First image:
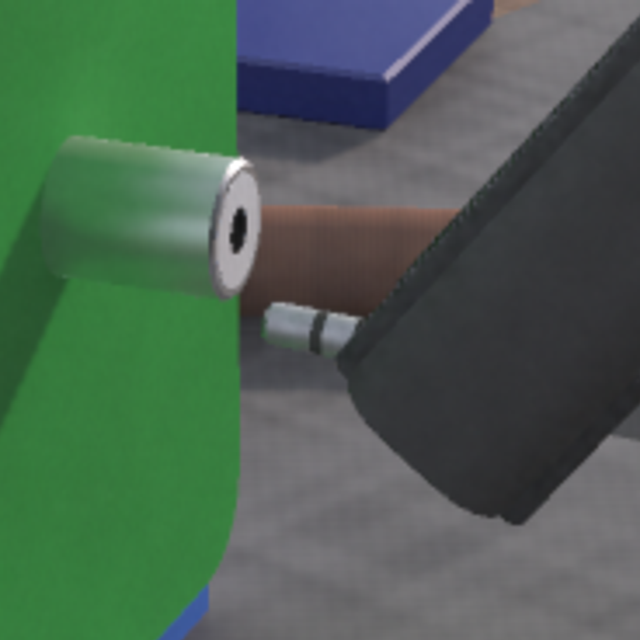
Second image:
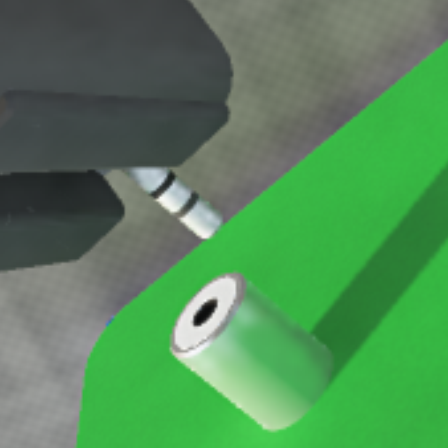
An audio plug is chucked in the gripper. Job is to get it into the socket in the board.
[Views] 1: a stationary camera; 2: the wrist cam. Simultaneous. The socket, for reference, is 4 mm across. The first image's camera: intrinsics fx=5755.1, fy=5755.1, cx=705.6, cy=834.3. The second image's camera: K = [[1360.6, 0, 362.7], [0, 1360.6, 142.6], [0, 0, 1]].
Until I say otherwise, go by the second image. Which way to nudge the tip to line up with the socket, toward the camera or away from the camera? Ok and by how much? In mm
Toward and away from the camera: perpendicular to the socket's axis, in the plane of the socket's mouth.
toward, 1.9 mm
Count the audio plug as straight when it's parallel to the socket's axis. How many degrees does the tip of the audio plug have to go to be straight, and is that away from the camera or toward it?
5°, away from the camera
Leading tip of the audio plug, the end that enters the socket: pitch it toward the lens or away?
Away
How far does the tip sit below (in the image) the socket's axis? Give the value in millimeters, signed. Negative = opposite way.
-7.7
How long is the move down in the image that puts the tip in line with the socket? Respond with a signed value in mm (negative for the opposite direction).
7.7
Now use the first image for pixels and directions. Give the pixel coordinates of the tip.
(266, 321)
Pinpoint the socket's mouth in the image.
(238, 230)
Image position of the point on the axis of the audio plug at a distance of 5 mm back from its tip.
(325, 333)
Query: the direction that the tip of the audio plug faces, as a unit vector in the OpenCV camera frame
[-0.96, -0.21, 0.17]
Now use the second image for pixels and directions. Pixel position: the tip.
(215, 229)
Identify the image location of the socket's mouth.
(205, 312)
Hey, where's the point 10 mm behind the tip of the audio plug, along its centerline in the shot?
(149, 173)
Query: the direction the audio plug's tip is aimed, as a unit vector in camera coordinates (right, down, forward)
[0.69, 0.64, 0.34]
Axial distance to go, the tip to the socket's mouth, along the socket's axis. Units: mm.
4.8 mm
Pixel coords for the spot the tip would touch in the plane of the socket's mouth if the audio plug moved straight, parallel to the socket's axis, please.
(245, 255)
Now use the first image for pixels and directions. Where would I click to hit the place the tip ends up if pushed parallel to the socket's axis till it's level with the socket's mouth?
(211, 313)
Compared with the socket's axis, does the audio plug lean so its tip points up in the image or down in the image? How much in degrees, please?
up, 3 degrees
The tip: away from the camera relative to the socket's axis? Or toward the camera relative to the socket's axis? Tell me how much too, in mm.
toward, 3.8 mm
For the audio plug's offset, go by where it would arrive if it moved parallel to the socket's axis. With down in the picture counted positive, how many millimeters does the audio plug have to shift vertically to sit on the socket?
-7.0 mm
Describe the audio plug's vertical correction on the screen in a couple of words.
Move it up
